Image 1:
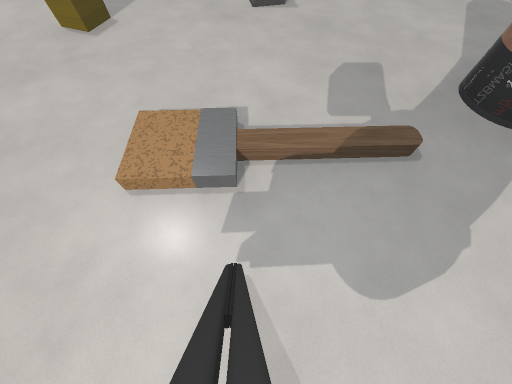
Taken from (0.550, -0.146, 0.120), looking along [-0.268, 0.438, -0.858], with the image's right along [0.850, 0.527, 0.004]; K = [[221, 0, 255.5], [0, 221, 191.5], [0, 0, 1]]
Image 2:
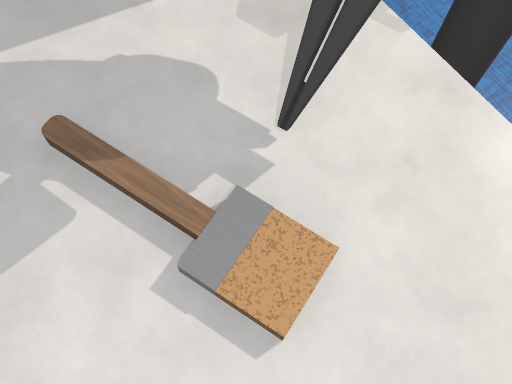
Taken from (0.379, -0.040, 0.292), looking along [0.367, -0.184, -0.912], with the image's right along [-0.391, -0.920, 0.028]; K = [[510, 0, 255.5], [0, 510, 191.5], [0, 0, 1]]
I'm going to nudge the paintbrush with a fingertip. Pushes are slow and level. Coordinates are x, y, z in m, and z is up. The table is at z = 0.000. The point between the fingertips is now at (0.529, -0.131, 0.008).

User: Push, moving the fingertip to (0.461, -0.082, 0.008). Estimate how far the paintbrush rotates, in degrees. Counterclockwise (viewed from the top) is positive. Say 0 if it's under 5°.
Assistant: -15

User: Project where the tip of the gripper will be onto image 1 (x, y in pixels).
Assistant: (192, 148)

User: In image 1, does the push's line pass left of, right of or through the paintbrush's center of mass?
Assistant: Left of it

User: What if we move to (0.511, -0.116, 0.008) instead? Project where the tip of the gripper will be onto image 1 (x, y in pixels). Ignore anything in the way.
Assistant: (224, 225)

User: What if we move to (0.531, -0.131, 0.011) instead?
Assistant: (238, 269)

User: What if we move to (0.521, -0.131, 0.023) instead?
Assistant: (216, 251)
